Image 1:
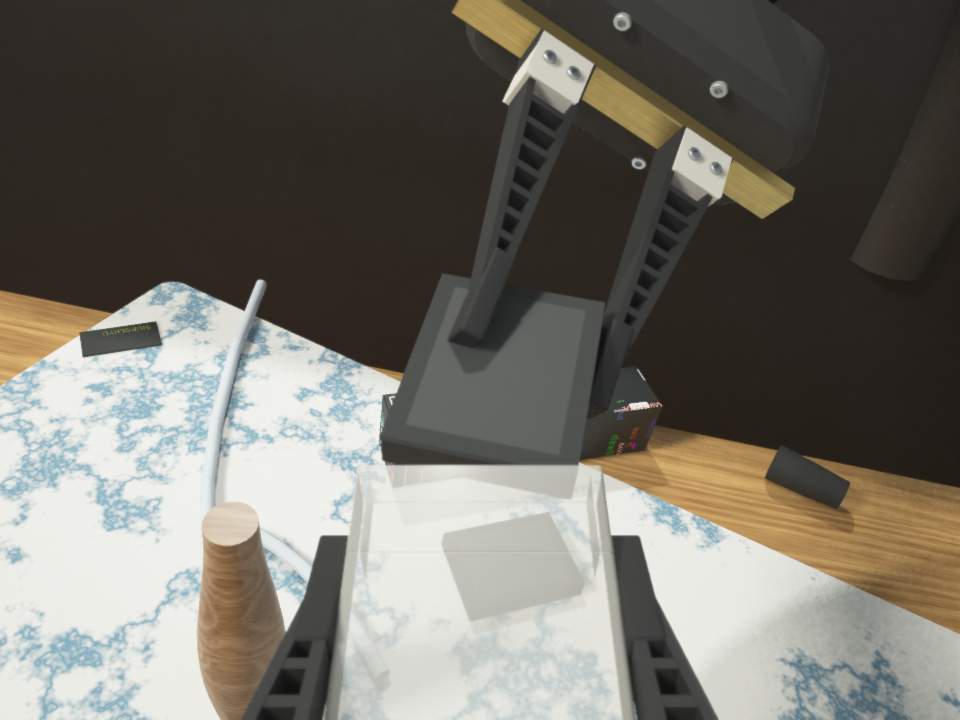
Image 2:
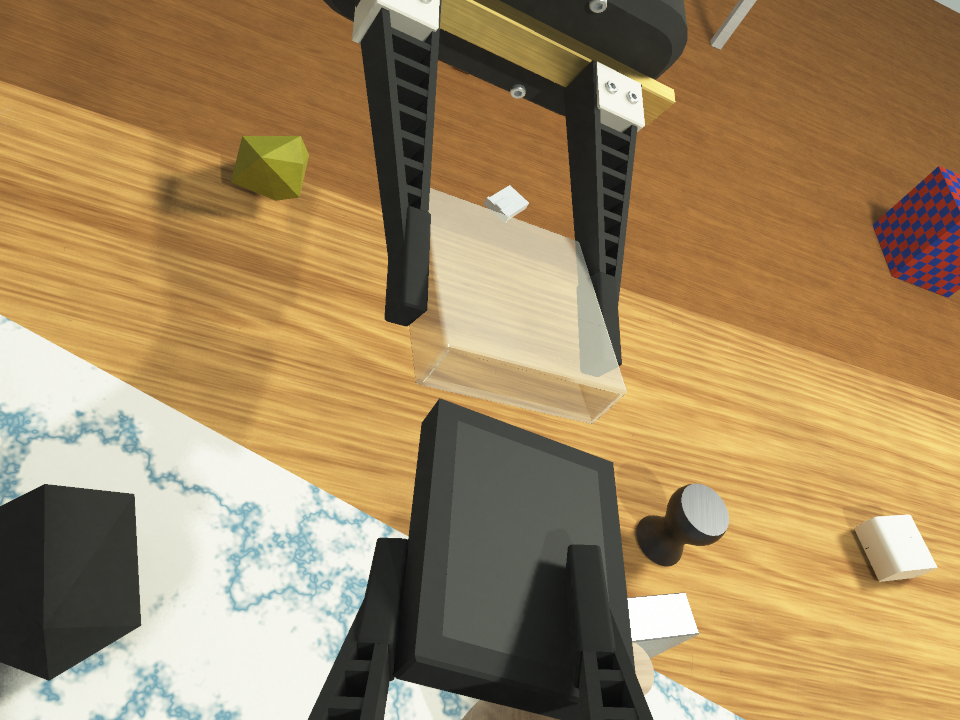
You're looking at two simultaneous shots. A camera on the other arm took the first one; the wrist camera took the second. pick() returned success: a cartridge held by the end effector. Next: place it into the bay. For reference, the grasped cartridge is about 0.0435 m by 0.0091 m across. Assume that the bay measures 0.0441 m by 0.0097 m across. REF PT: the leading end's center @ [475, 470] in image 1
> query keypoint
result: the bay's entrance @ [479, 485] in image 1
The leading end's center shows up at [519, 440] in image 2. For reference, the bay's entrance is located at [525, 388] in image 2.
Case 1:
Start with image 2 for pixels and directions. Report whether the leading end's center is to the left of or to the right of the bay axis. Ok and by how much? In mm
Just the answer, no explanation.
Left, 3.8 mm
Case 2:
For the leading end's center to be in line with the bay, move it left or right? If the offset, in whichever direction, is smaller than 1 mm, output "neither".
Right
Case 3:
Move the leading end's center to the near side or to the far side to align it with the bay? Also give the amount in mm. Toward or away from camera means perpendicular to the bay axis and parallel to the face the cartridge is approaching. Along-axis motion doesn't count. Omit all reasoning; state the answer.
Near side, 6.1 mm
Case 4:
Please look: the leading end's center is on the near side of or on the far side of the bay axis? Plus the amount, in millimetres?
Far side, 6.1 mm
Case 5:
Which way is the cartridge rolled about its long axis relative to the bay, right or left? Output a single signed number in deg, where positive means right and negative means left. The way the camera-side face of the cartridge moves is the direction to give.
-3
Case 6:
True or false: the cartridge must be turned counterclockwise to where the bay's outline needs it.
False
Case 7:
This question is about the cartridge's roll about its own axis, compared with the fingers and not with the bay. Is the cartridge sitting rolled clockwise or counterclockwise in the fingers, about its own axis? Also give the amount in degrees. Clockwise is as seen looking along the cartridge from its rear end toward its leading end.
Clockwise, 27°
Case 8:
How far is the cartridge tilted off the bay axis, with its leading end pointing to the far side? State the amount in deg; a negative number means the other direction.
9
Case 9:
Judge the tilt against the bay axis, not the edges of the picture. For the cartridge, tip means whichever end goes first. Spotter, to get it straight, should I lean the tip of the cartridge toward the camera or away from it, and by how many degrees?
Toward the camera, 9°
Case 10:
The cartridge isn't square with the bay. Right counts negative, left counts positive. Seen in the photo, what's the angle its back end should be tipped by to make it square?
-9°
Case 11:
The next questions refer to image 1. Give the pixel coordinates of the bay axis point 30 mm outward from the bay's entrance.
[479, 378]
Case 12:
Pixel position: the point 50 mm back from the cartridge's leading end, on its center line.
[517, 316]
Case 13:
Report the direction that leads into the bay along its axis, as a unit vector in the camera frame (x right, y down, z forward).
[0.00, 0.71, -0.70]
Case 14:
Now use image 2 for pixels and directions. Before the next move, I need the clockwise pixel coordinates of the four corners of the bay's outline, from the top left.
[449, 353], [615, 395], [590, 418], [428, 380]
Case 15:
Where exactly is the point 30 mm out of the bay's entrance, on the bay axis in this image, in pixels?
[552, 508]
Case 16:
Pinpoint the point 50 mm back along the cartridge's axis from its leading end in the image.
[519, 658]
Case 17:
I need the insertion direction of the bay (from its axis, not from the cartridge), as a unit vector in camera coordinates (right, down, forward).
[-0.14, -0.78, 0.61]
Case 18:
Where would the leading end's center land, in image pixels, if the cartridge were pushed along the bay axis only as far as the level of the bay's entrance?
[512, 407]
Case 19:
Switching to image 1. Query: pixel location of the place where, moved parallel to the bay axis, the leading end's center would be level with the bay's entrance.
[475, 505]
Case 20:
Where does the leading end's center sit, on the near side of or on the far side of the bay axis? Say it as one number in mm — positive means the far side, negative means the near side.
7.2
